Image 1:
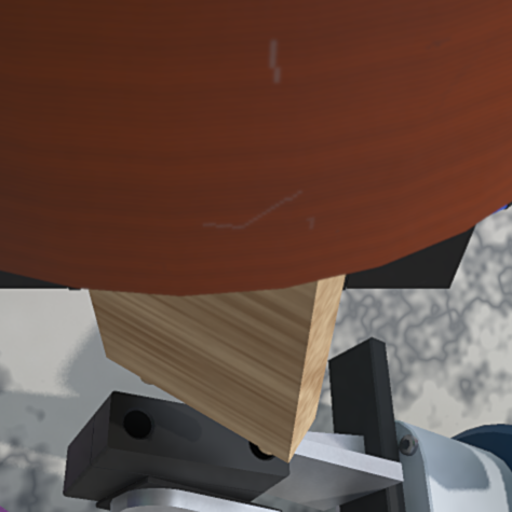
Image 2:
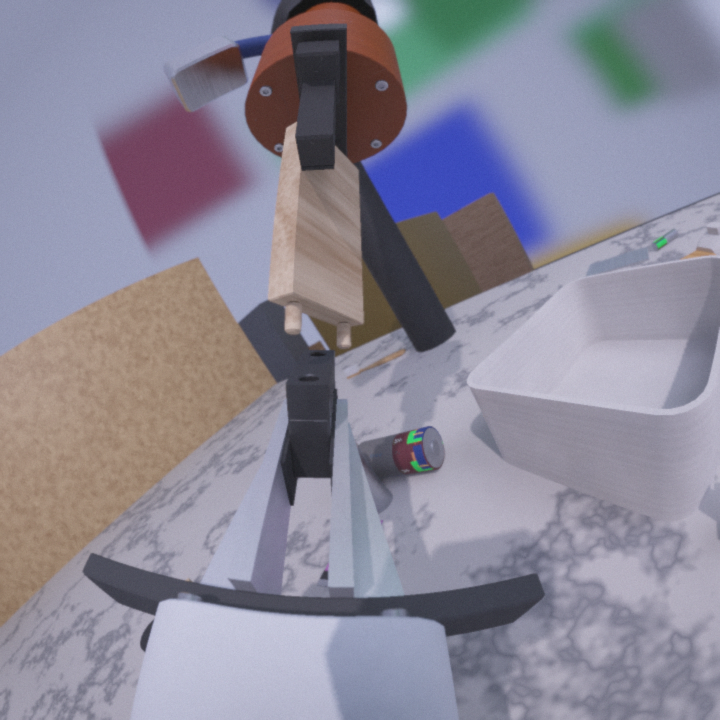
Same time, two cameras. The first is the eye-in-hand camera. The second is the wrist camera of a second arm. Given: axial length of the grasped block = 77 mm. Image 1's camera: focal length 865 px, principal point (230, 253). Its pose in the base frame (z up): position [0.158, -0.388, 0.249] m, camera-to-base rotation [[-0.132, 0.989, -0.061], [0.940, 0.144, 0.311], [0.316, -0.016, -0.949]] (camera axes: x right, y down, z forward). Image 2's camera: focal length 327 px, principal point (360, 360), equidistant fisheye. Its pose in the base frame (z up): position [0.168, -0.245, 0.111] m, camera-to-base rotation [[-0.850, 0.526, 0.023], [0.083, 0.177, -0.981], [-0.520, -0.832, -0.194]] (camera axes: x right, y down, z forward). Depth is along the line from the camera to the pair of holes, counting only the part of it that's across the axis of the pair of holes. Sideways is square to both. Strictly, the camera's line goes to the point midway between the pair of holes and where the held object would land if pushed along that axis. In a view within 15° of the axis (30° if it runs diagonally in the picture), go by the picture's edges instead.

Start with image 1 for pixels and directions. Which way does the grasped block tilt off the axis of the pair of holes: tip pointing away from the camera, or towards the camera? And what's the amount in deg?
18° away

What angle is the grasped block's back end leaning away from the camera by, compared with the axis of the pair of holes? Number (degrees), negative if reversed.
-18

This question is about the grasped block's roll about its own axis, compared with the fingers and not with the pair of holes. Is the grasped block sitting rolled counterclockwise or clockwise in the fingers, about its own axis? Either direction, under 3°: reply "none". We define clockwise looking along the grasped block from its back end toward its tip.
clockwise

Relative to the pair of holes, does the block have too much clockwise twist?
Yes.

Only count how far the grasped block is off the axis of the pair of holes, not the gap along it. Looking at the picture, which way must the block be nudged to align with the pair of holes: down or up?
Down

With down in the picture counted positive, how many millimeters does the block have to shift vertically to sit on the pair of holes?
2.6 mm

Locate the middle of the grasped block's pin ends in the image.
(209, 408)

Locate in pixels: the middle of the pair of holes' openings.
(202, 434)

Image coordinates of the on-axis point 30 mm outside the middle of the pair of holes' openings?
(279, 365)

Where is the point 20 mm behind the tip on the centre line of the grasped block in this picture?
(206, 357)

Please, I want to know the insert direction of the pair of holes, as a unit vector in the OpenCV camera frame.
[-0.42, 0.51, 0.75]

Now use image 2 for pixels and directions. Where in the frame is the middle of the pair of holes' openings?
(314, 364)

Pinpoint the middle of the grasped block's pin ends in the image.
(321, 341)

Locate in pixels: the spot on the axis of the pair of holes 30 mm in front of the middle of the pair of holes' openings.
(312, 260)

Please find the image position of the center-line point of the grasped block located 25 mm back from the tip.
(321, 263)

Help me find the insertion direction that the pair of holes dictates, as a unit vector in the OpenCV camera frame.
[-0.01, 0.96, 0.27]

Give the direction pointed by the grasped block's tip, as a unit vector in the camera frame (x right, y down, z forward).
[0.03, 0.99, -0.17]

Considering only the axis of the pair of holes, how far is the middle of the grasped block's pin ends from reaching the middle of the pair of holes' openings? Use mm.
6.6 mm

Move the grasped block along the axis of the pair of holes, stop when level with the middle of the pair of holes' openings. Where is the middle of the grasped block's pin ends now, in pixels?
(321, 362)

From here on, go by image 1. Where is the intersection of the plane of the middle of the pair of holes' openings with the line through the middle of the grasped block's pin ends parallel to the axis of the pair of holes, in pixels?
(194, 422)
